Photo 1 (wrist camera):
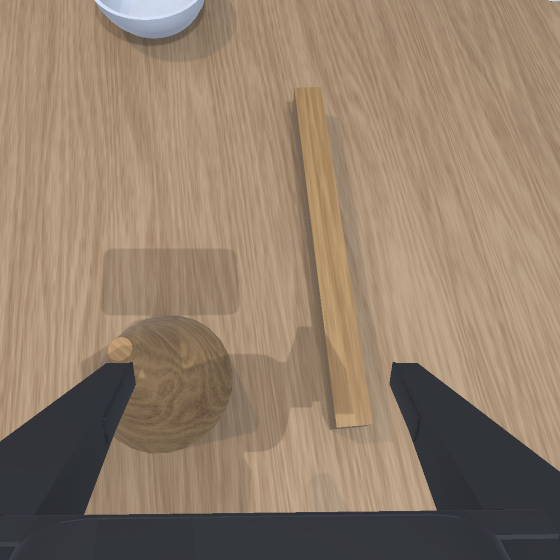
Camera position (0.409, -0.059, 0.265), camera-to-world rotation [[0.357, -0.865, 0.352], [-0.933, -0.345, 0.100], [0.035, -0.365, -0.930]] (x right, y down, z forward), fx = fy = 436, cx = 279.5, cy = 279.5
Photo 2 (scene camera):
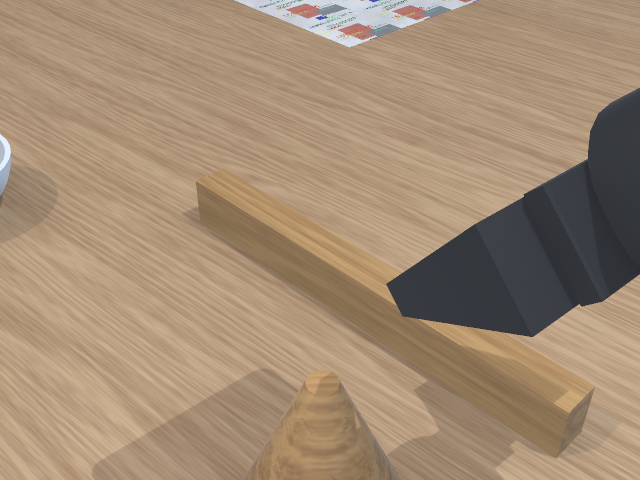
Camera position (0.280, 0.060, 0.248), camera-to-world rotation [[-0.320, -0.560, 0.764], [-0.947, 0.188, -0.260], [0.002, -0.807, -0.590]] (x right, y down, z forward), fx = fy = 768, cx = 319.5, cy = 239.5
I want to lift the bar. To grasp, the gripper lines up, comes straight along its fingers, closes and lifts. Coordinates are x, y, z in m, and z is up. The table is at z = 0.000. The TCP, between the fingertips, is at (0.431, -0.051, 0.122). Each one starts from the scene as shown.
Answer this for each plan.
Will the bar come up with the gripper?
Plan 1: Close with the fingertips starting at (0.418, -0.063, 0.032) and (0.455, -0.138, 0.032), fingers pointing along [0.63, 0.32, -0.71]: No
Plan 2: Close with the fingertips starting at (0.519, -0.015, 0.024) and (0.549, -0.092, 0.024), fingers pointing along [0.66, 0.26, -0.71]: Yes
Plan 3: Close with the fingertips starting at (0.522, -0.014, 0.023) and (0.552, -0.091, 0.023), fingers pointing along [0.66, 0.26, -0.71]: Yes
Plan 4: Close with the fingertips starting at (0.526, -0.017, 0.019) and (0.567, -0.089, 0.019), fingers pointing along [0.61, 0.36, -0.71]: Yes
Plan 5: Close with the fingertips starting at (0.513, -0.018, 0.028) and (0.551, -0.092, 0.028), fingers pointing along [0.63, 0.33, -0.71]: Yes
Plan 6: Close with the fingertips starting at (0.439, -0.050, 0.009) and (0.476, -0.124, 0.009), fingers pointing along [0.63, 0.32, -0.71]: Yes
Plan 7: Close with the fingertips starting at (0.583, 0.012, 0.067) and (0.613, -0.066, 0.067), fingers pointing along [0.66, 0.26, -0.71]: No
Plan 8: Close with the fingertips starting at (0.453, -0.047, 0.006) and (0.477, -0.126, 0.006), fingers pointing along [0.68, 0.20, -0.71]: Yes
